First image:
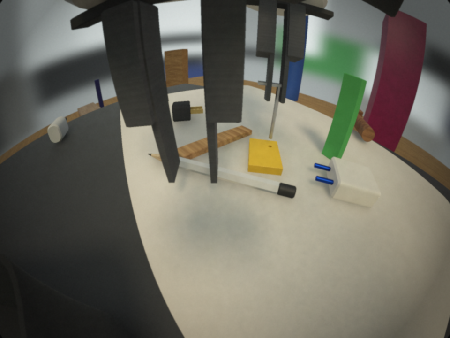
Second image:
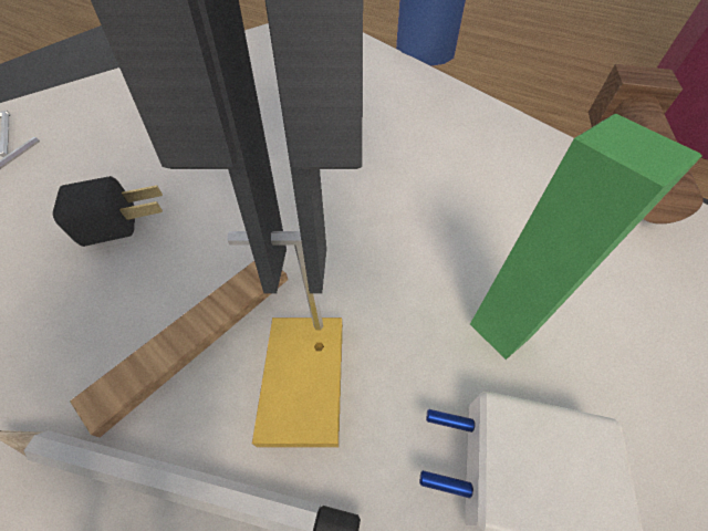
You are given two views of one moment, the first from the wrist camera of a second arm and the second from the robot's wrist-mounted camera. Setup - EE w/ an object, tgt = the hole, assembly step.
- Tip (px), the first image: (270, 138)
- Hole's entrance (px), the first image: (270, 146)
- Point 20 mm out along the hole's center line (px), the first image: (273, 127)
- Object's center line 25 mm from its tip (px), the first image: (274, 115)
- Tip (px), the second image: (318, 326)
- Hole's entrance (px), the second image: (319, 346)
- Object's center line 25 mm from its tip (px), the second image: (311, 293)
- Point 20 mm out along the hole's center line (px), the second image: (313, 323)
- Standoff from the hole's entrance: 5.7 mm
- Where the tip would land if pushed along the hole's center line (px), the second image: (320, 333)
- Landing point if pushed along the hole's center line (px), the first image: (269, 143)
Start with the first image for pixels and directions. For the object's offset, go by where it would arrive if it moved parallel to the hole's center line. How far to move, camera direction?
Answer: 5.7 mm toward the camera.
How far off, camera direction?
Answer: 5.7 mm too far from the camera.
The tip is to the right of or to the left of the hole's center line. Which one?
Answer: Left
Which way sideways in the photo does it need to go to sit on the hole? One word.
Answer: right
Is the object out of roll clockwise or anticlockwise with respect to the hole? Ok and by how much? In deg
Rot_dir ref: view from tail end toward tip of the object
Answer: Hard to tell from this view: somewhere between 9 degrees clockwise and 19 degrees anticlockwise. I'd look again from closer, or from another side.
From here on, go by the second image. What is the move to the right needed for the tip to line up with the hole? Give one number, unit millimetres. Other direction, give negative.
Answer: -1.6
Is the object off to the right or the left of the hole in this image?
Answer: The right
